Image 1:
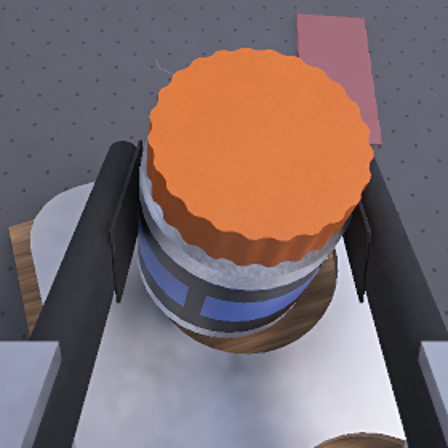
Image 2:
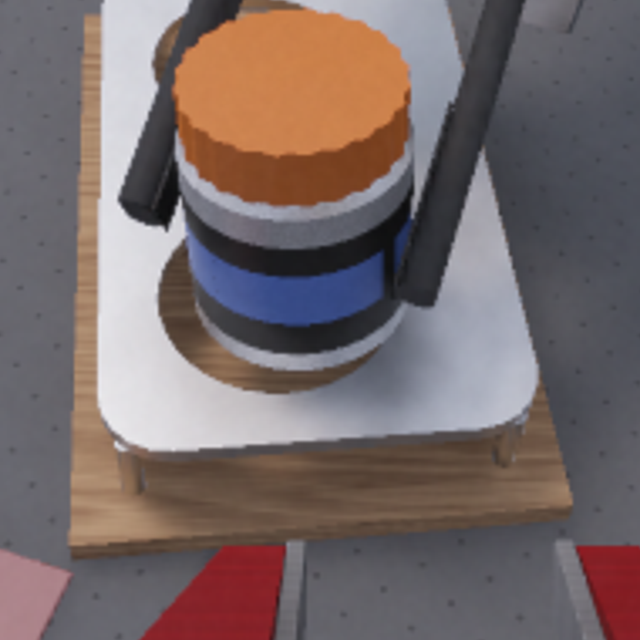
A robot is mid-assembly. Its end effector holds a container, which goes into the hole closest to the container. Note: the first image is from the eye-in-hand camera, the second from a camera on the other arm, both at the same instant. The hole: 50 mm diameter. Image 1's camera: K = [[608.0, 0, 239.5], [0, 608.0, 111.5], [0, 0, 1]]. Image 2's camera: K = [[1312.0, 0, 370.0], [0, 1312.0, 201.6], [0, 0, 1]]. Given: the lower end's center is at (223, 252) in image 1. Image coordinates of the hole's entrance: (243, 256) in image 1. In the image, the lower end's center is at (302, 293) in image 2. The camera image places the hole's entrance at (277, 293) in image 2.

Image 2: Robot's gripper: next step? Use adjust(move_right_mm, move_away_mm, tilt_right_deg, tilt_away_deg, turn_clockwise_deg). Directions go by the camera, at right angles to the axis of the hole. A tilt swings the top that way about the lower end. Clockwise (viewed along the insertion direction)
adjust(-5.3, 1.5, 4, -5, 0)
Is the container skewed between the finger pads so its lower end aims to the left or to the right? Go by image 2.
right
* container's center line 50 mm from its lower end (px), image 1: (256, 152)
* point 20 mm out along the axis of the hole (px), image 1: (249, 219)
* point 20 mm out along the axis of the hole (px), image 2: (279, 231)
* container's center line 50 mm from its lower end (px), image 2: (293, 106)
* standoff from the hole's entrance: 2.3 mm
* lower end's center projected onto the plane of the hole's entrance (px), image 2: (302, 299)
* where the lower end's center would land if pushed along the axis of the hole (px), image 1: (223, 256)
